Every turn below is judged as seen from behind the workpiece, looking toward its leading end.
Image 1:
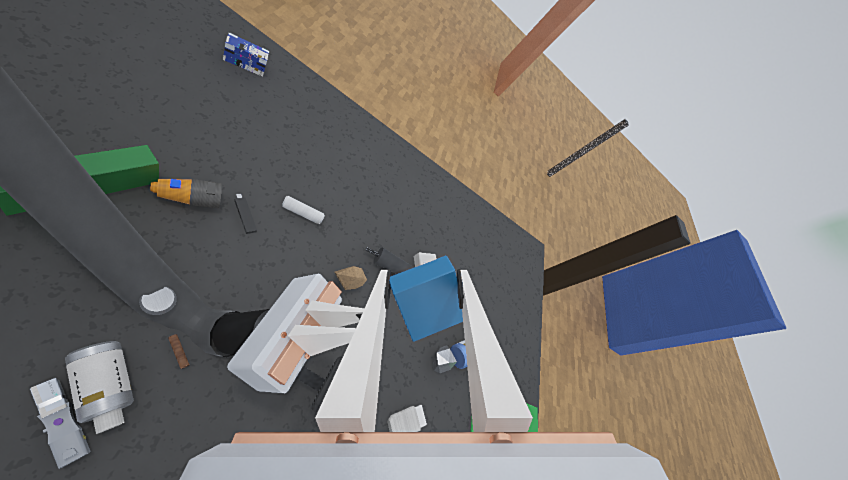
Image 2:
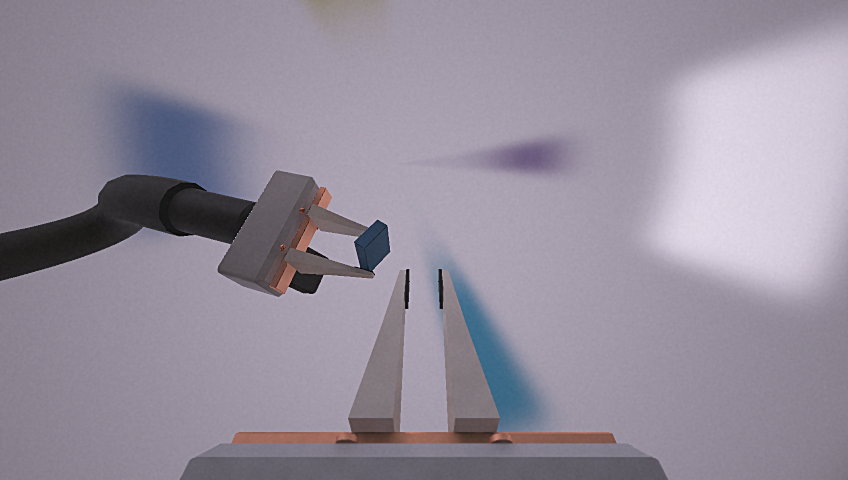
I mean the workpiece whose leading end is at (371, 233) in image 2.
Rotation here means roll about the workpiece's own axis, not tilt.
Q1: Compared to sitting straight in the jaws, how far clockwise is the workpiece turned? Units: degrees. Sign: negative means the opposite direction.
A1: -18.0
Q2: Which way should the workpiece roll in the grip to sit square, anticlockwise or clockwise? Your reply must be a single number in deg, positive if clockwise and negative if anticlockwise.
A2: 18.0
